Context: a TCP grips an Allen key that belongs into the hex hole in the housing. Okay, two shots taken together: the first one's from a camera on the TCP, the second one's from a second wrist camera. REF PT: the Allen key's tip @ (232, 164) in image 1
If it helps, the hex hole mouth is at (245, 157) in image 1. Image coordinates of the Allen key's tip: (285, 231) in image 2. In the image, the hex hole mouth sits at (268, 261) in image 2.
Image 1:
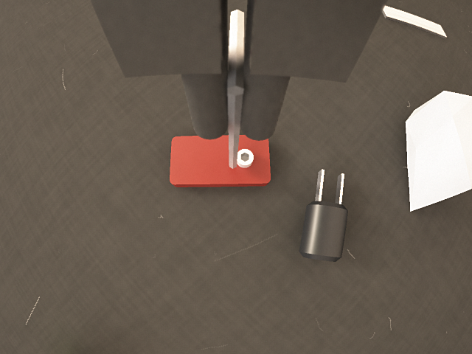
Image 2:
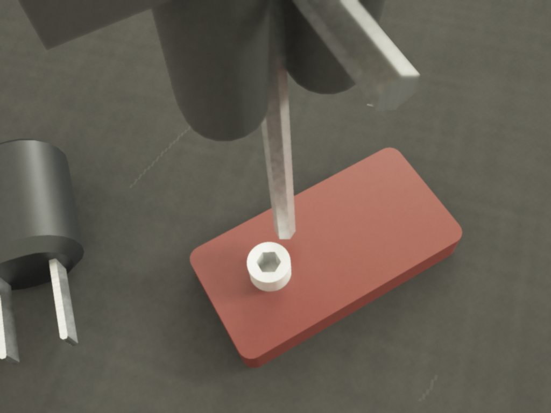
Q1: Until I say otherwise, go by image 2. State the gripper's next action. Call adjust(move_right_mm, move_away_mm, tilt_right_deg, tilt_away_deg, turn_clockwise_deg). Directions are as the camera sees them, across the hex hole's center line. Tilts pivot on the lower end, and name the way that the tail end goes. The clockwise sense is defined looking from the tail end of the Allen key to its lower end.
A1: adjust(-4.4, -6.7, 0, 0, -2)
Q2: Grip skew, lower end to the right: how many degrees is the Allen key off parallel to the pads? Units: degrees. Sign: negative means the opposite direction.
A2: 0
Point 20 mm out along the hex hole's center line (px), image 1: (247, 144)
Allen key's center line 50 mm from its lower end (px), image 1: (234, 126)
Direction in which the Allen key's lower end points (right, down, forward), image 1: [-0.02, 0.22, 0.98]
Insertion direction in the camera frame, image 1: [-0.02, 0.22, 0.98]
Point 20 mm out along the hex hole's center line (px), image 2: (261, 220)
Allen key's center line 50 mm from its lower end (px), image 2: (271, 83)
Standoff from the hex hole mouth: 0 mm
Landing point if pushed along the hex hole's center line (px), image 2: (285, 231)
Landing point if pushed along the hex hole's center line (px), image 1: (232, 164)
